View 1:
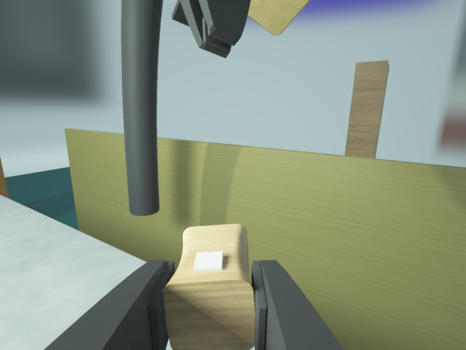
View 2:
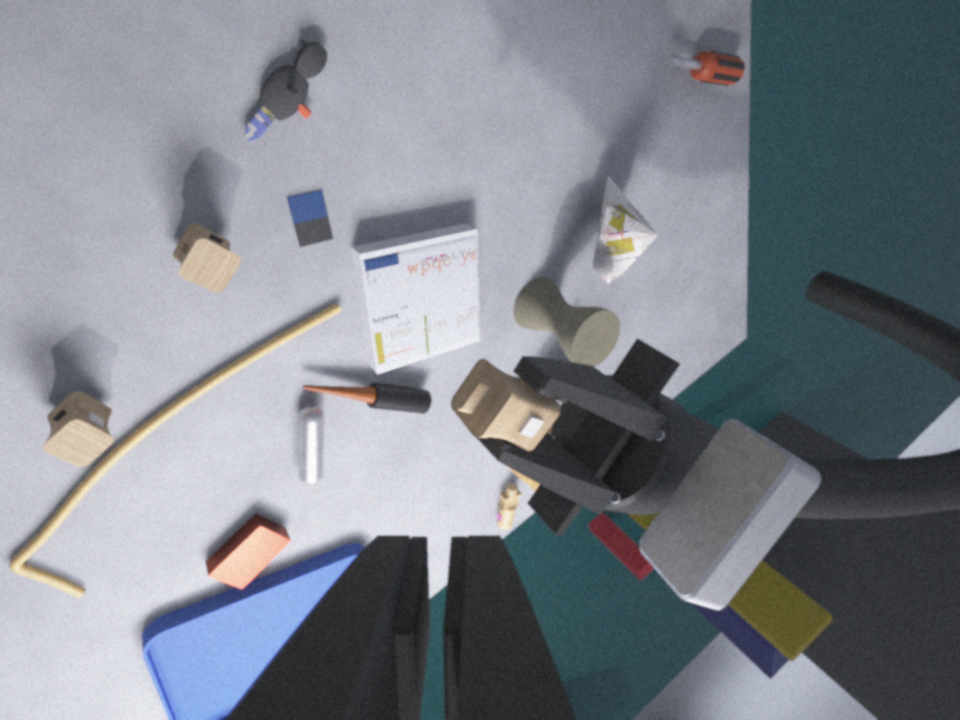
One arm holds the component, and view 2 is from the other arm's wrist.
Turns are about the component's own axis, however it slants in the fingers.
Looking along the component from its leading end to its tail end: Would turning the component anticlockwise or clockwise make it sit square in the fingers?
Anticlockwise
